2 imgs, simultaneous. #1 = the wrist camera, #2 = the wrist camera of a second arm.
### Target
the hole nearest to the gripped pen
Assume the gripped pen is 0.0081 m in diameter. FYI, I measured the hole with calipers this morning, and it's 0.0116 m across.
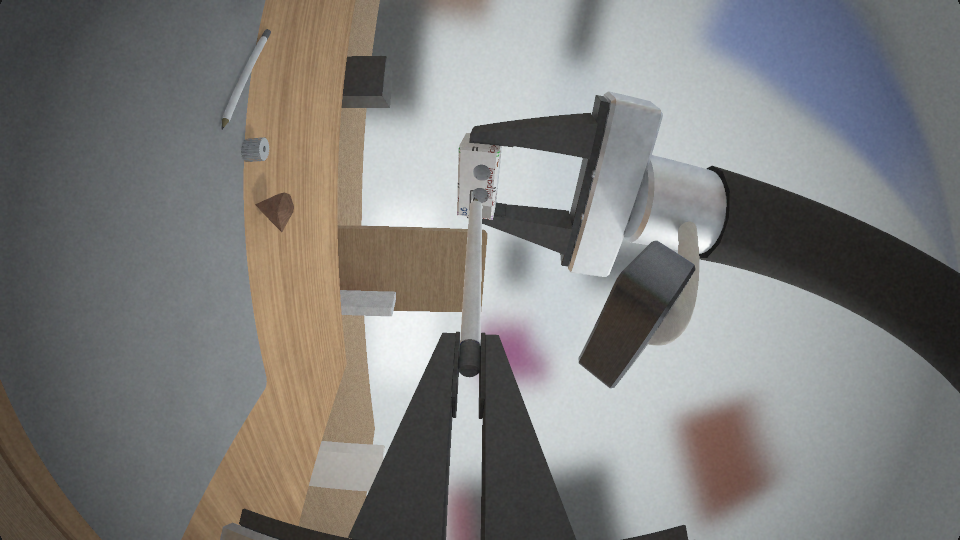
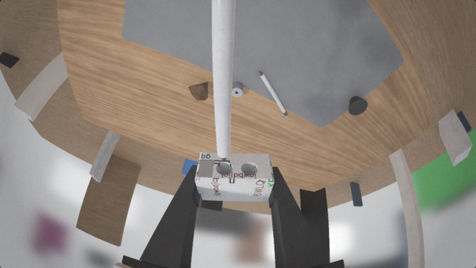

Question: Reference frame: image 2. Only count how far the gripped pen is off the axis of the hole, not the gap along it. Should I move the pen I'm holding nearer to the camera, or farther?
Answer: I should move it nearer.

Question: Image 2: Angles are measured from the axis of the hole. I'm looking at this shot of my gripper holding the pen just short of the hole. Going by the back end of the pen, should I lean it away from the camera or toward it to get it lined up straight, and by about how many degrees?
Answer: Away from the camera, 7.1°
